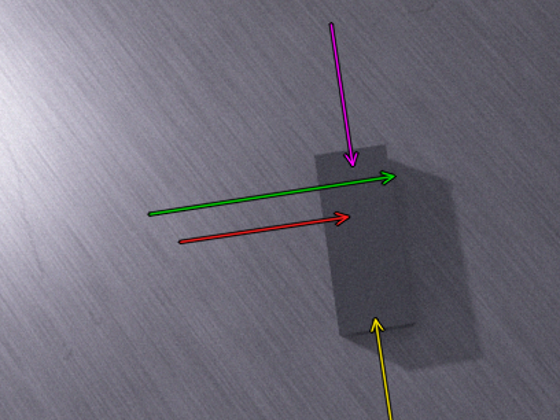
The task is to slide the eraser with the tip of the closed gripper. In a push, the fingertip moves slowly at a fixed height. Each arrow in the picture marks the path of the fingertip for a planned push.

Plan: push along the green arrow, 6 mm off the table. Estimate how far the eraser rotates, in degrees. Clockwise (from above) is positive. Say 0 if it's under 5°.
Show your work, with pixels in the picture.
The push goes from [149, 214] to [393, 176].
In the picture, it goes mostly right.
The center of mass is at [364, 240].
The push's line passes above the center of mass.
Pushing right, above the center of mass, turns it clockwise.
Answer: 50
